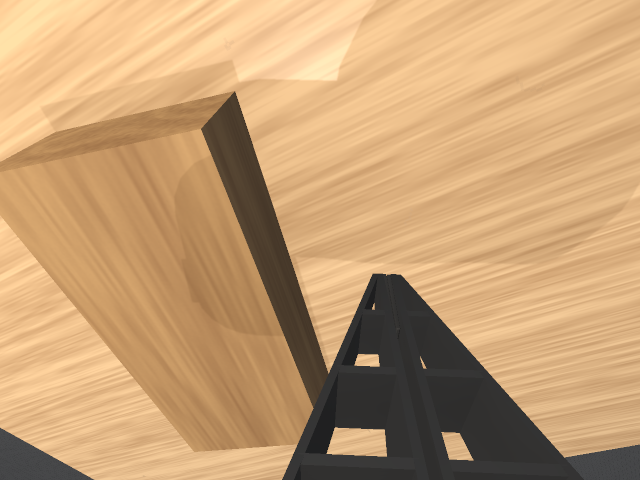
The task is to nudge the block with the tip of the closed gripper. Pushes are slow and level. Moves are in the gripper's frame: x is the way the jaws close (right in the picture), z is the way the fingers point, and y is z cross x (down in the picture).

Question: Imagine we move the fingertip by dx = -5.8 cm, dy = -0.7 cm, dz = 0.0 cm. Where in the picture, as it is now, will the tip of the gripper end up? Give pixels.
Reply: (186, 262)

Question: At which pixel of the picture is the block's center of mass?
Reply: (210, 309)

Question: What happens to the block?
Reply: It slides, and turns counterclockwise by about 30° (seen from above).
